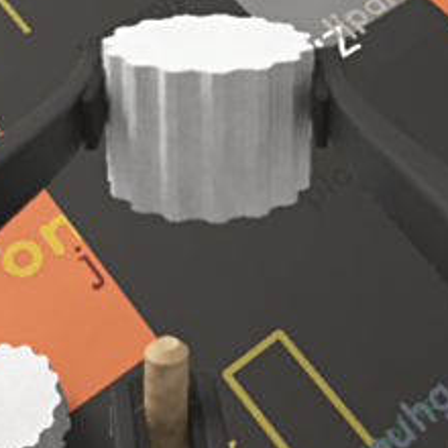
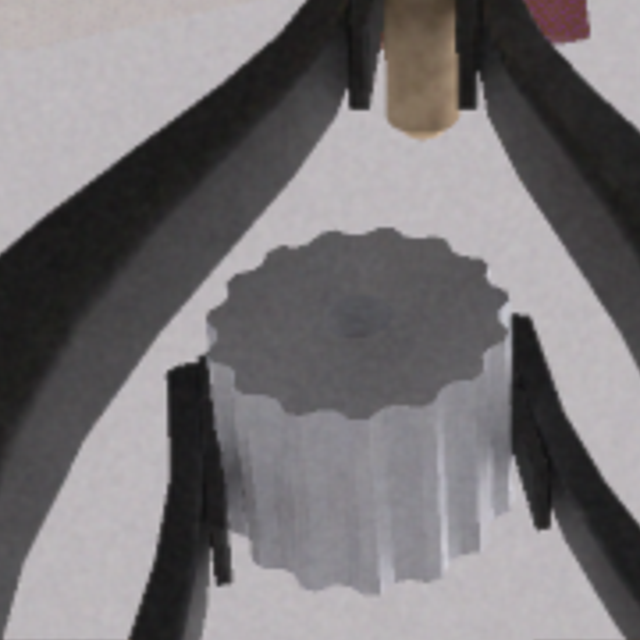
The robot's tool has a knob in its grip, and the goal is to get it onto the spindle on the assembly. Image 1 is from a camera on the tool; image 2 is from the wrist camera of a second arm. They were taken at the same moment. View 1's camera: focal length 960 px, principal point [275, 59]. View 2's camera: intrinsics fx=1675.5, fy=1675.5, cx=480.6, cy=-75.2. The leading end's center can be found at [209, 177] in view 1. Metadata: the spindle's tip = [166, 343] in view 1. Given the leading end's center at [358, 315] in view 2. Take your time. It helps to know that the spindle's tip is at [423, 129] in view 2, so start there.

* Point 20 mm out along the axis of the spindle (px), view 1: [167, 227]
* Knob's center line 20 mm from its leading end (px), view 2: [368, 467]
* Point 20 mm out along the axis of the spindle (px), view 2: [426, 305]
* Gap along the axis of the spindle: 25.3 mm
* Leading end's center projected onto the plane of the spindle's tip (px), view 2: [350, 100]
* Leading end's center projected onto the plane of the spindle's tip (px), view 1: [206, 320]
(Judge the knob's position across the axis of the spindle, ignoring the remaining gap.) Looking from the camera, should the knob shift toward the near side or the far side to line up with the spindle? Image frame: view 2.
Near side
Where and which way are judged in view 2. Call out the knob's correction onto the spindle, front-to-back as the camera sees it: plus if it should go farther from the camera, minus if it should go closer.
-5.8 mm
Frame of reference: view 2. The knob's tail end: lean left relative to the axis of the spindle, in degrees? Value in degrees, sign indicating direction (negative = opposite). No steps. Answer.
-1
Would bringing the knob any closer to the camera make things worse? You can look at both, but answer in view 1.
No
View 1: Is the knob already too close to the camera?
No
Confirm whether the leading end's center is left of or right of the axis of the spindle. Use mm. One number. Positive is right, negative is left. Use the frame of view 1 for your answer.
6.3
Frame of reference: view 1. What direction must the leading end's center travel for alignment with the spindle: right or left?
Left
